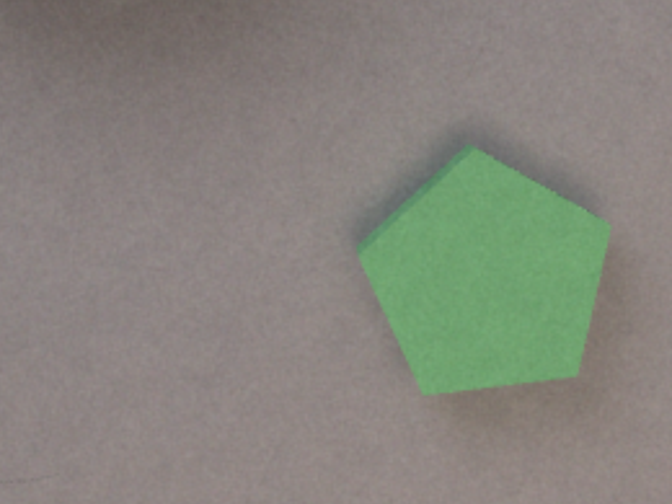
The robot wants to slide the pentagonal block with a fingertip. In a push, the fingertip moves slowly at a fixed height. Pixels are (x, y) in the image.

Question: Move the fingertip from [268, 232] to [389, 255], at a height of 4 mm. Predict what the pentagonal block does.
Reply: It slides along with almost no turn.
